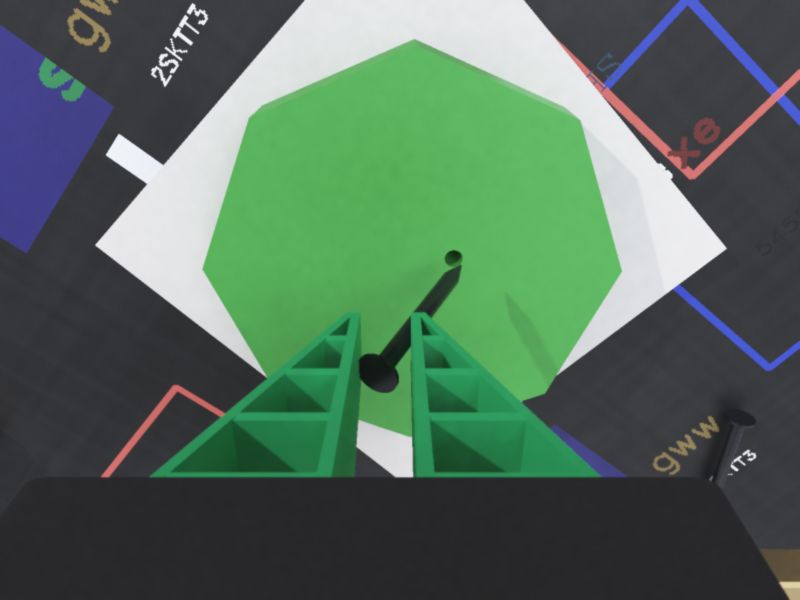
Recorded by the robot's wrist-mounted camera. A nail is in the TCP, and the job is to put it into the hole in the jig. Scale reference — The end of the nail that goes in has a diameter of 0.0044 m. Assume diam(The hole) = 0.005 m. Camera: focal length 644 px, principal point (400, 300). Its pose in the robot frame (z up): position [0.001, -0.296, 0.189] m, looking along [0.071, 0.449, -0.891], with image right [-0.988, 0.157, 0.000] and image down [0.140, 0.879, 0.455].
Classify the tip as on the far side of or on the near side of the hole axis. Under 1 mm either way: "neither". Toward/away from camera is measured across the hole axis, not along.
near side
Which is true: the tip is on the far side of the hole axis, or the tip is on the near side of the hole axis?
near side
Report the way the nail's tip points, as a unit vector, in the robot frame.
[-0.47, -0.07, -0.88]
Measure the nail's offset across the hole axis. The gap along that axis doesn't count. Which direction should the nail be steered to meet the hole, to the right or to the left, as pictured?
It should be steered to the left.
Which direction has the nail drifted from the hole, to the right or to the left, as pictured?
It has drifted to the right.
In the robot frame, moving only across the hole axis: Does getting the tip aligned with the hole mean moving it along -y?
no
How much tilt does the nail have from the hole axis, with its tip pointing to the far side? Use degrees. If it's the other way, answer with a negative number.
-3.0
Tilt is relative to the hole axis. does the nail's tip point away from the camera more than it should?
no
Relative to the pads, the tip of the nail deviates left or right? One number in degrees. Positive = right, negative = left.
26.7
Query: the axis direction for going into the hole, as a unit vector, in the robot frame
[0.00, 0.00, -1.00]
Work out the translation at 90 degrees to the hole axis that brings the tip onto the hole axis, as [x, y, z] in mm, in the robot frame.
[1.4, 2.5, 0.0]
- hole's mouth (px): (453, 258)
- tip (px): (460, 265)
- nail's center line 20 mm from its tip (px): (428, 307)
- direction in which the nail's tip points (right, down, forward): [0.45, -0.53, 0.72]
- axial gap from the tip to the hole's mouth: 11 mm
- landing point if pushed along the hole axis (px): (457, 249)
